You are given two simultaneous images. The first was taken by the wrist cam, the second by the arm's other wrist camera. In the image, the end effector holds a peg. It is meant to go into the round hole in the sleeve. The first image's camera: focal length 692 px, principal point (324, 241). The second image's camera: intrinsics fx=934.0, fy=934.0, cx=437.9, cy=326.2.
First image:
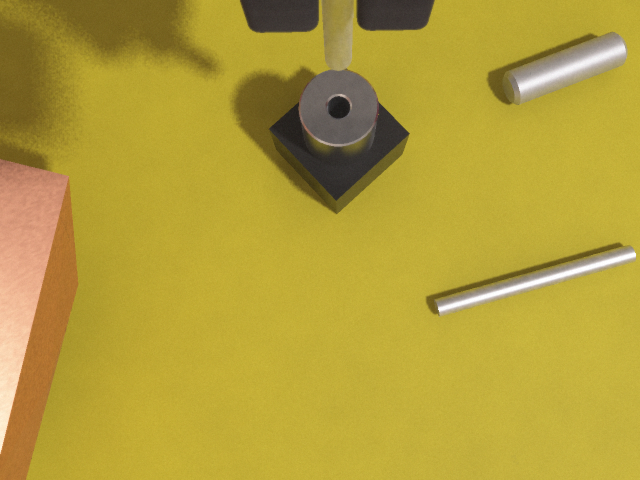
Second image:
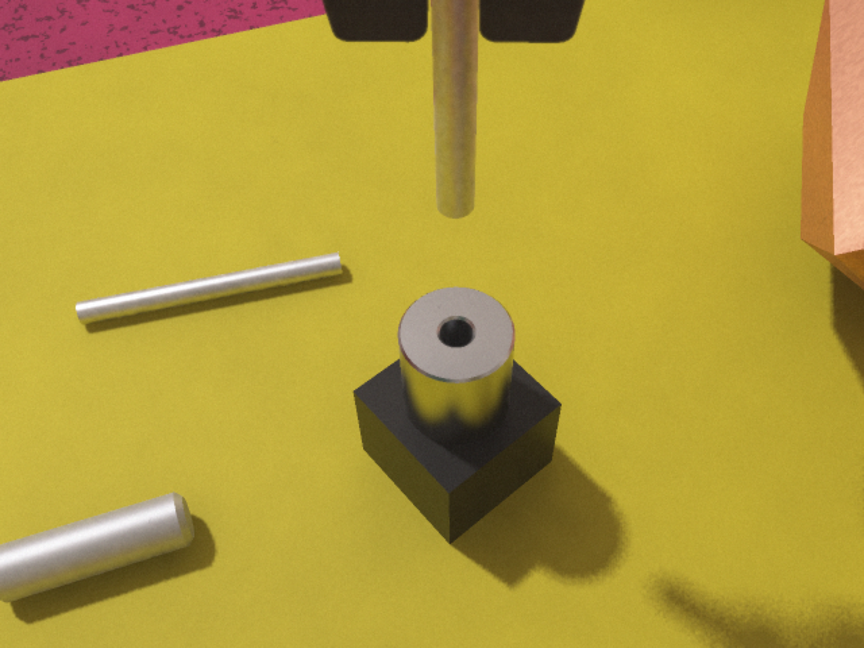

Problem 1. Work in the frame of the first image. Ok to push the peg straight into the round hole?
Yes. It's lined up and straight, so push it straight in.
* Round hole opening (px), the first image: (338, 106)
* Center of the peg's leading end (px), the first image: (338, 57)
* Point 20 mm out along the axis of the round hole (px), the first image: (338, 73)
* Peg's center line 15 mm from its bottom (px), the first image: (337, 21)
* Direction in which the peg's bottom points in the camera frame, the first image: [0.02, 0.12, 0.99]
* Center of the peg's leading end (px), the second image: (455, 204)
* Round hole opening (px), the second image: (456, 331)
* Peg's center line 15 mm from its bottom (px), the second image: (455, 113)
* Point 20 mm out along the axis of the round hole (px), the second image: (456, 245)
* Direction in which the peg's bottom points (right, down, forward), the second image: [0.02, 0.58, 0.82]
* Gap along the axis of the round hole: 28.1 mm
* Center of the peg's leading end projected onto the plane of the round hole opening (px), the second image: (456, 331)
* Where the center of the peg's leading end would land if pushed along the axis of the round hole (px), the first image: (338, 106)
